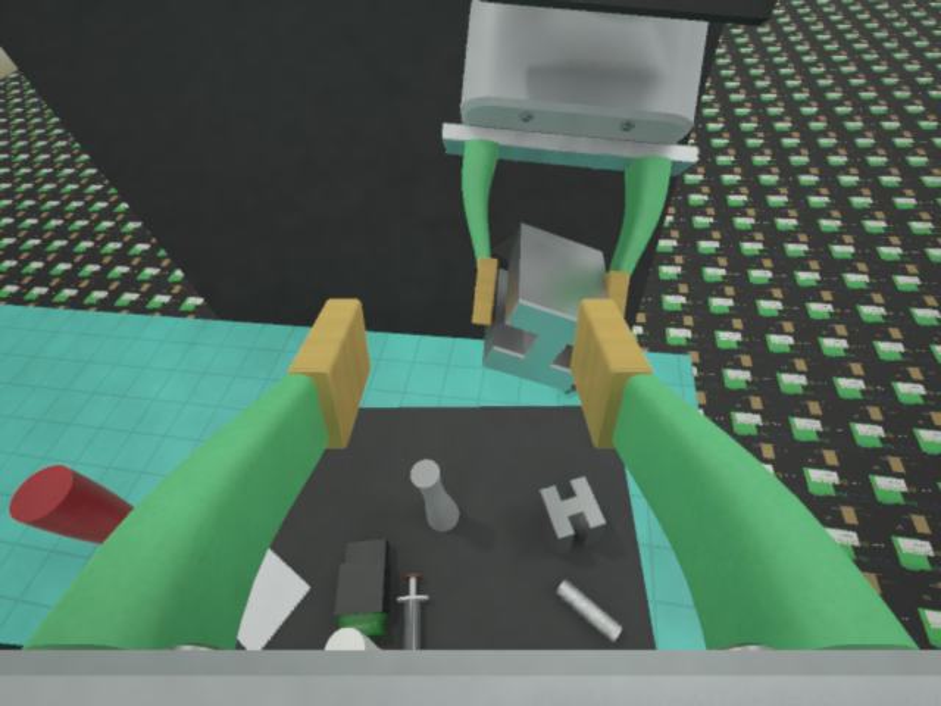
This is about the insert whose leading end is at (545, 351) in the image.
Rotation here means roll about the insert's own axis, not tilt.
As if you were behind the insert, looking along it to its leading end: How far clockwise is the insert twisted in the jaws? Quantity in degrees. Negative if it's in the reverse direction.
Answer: -15.5
